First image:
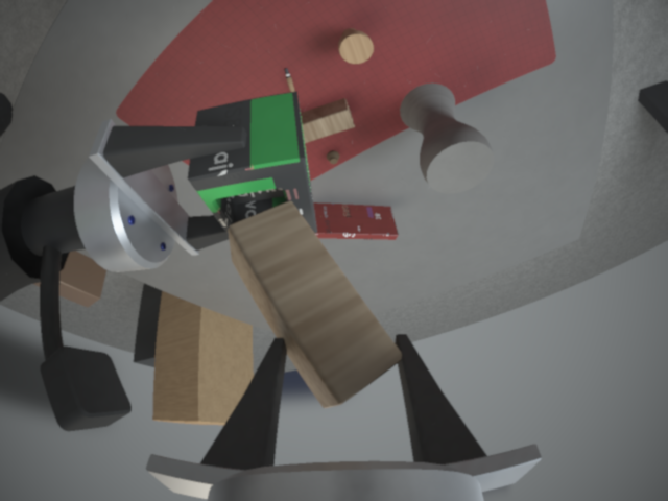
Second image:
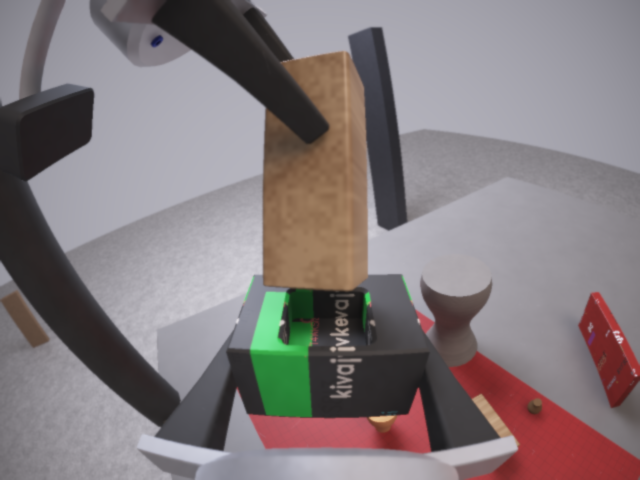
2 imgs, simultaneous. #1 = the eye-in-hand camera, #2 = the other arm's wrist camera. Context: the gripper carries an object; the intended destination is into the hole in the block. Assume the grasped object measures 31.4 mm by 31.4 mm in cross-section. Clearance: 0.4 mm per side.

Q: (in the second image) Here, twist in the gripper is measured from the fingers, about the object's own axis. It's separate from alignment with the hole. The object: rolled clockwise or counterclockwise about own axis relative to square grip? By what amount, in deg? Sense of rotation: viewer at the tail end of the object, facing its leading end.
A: Clockwise, 16.7°

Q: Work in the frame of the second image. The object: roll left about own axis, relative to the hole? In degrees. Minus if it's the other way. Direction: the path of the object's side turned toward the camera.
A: 16.7

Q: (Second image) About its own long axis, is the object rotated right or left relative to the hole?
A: Left

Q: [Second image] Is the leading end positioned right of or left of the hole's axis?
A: Left

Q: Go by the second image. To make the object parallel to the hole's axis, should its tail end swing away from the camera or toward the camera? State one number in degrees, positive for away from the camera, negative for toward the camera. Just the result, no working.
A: -25.8

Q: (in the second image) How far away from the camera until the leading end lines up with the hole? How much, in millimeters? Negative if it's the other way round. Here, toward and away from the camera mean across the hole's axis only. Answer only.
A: -2.4

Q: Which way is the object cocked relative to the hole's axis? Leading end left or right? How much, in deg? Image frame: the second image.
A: Left, 0.5°

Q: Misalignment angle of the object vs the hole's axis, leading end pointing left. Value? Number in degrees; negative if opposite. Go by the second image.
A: 0.5

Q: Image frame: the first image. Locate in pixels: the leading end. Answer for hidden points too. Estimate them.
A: (259, 232)

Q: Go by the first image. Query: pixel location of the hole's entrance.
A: (255, 212)

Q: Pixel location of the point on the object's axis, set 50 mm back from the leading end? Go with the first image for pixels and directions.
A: (318, 323)

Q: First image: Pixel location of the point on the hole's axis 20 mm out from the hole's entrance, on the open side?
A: (257, 249)

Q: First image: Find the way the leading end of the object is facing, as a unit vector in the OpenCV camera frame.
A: [-0.56, -0.77, 0.32]

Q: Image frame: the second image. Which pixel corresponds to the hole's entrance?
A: (327, 313)

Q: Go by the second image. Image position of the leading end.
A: (319, 282)

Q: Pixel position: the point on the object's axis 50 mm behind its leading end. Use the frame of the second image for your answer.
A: (318, 147)

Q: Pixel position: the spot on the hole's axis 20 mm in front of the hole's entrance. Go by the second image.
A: (327, 269)

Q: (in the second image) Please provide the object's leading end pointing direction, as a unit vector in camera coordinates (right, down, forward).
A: [0.00, 1.00, 0.01]

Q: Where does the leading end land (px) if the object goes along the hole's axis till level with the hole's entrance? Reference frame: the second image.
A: (319, 309)

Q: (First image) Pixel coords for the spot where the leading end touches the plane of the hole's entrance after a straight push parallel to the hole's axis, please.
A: (258, 208)

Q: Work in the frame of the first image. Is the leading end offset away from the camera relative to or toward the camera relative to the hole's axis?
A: Toward
